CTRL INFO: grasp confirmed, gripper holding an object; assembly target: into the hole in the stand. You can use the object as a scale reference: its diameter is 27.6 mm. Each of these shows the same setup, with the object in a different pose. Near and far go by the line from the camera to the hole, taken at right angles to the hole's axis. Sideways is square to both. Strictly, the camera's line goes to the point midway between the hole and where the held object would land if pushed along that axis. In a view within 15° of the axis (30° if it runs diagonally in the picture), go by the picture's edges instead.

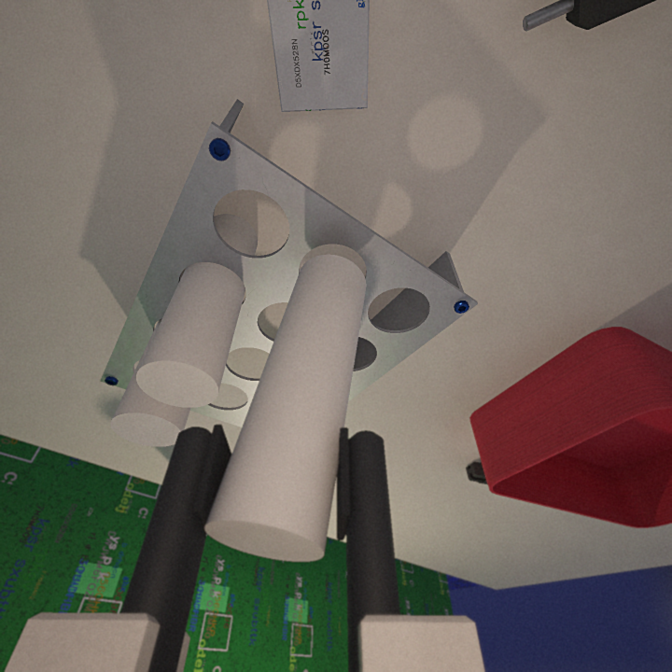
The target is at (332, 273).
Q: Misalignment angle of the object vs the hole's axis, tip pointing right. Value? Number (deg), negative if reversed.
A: 9
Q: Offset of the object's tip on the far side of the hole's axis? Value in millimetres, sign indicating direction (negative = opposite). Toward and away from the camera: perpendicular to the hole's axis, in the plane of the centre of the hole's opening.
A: -3.7
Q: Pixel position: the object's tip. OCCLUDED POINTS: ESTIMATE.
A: (332, 282)
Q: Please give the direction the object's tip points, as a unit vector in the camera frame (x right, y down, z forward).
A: [0.15, -0.71, 0.68]

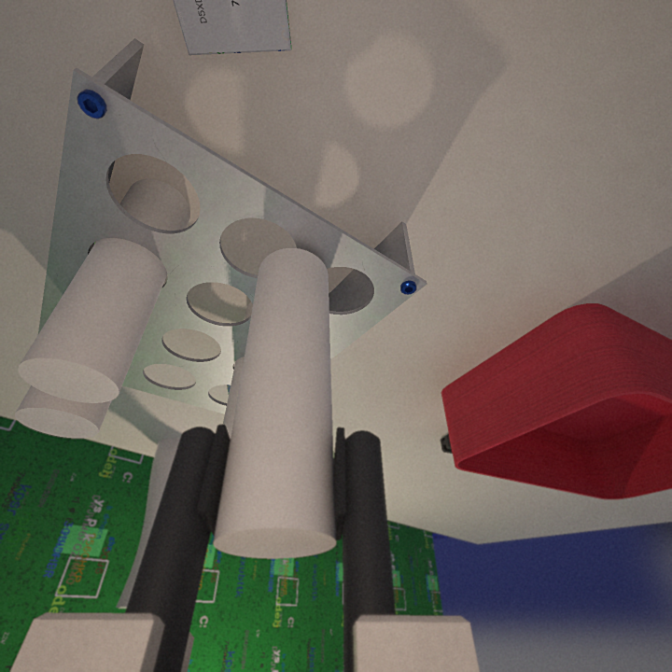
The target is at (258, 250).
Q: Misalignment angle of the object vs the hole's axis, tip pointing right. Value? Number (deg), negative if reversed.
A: -1
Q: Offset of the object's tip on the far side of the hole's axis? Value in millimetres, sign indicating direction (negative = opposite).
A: 7.2
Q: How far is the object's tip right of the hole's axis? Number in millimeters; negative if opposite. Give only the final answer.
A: 14.6
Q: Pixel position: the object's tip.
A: (293, 275)
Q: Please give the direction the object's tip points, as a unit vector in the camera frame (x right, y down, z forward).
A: [-0.03, -0.75, 0.67]

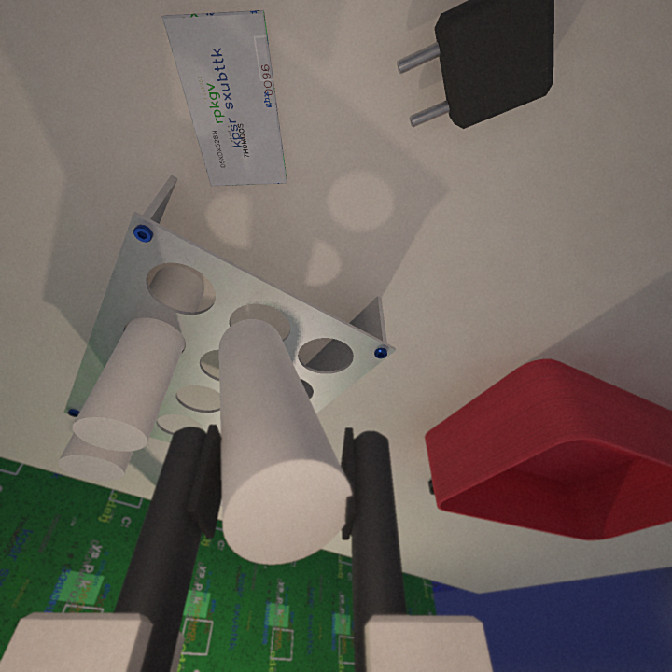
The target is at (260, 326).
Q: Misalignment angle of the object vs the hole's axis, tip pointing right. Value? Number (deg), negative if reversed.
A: -9
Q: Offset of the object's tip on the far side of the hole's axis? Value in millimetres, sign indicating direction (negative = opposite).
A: -3.1
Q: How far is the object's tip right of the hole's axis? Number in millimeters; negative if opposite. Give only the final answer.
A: -2.0
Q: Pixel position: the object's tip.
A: (251, 348)
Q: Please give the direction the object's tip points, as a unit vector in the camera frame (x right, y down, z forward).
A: [-0.29, -0.34, 0.90]

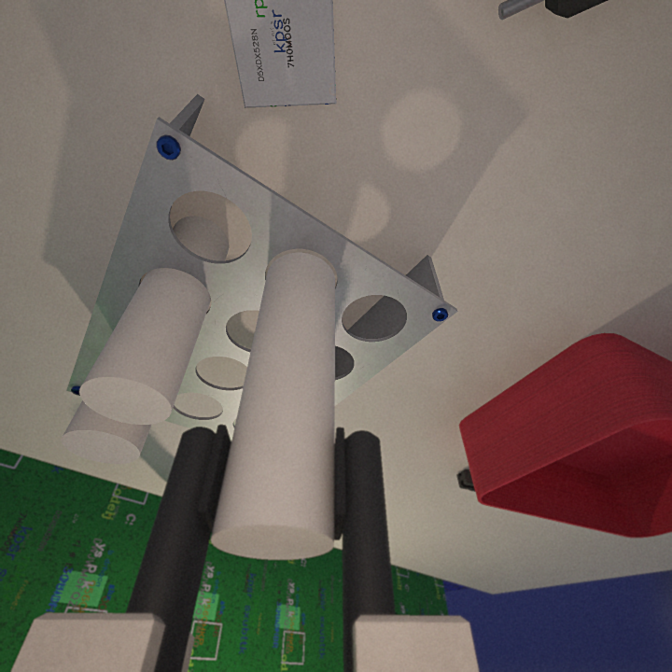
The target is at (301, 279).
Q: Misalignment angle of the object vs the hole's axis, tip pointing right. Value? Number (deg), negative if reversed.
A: 0
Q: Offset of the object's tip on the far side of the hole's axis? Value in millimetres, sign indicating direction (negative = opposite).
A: 0.0
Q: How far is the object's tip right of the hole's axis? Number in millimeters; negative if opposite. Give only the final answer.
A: 0.0
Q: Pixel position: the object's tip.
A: (301, 280)
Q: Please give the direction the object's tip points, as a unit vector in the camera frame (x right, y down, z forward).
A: [0.00, -0.72, 0.69]

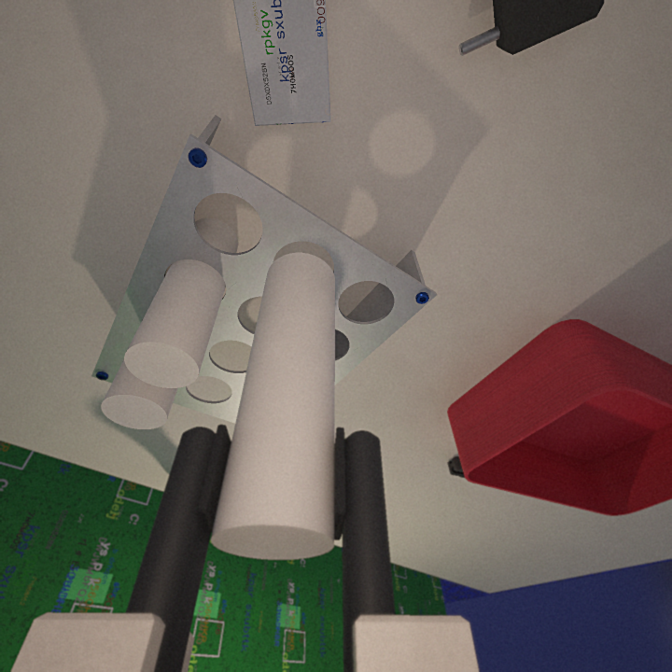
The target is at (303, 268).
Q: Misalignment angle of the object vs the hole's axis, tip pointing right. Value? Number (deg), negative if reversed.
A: 1
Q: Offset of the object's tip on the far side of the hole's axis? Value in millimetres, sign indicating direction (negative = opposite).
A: -12.3
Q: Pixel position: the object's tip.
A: (301, 280)
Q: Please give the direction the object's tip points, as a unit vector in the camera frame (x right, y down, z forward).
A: [0.00, -0.72, 0.69]

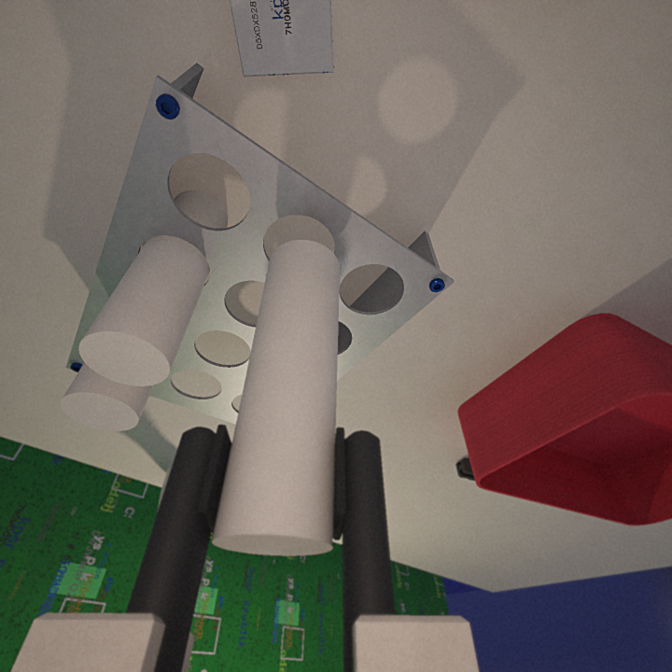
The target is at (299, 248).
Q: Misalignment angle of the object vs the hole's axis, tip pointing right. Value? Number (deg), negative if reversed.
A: 0
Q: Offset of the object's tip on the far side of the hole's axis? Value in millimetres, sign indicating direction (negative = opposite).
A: 1.0
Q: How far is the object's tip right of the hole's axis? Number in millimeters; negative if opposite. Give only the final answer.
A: 3.1
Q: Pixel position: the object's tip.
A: (304, 266)
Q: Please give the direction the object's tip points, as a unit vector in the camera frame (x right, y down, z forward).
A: [0.02, -0.78, 0.62]

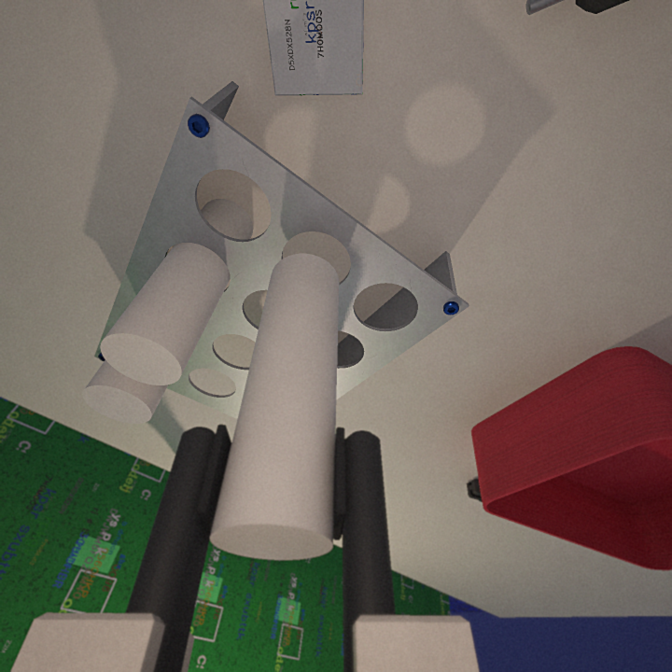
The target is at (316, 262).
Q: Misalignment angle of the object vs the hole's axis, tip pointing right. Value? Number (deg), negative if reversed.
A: -5
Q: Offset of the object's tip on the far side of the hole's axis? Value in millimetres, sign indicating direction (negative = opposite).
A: 2.9
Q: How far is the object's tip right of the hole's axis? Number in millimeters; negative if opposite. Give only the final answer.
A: -2.4
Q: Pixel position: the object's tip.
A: (305, 281)
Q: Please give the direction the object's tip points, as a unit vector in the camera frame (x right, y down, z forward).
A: [0.02, -0.72, 0.69]

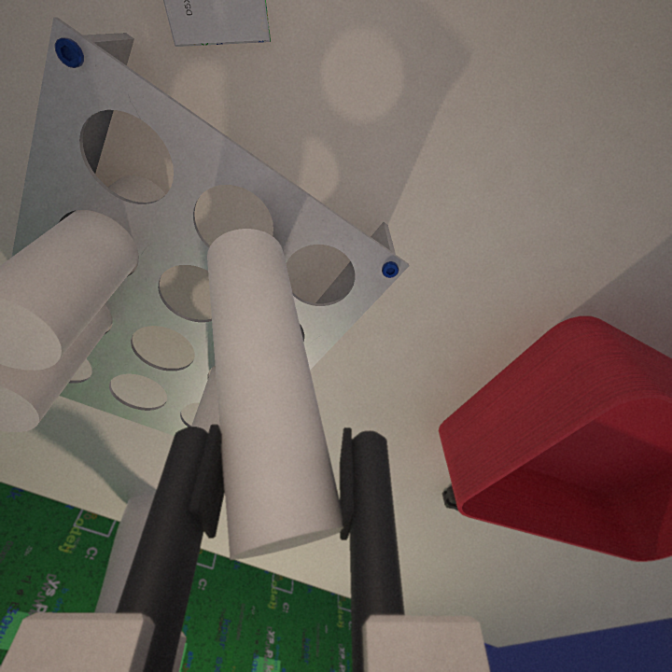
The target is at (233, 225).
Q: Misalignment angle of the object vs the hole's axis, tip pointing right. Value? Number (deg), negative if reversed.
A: -20
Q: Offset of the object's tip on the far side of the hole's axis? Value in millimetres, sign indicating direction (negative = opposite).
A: 5.7
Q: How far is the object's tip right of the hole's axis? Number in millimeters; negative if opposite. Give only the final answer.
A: 8.3
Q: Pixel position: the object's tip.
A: (246, 256)
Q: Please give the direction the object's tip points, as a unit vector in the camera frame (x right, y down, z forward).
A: [-0.23, -0.82, 0.52]
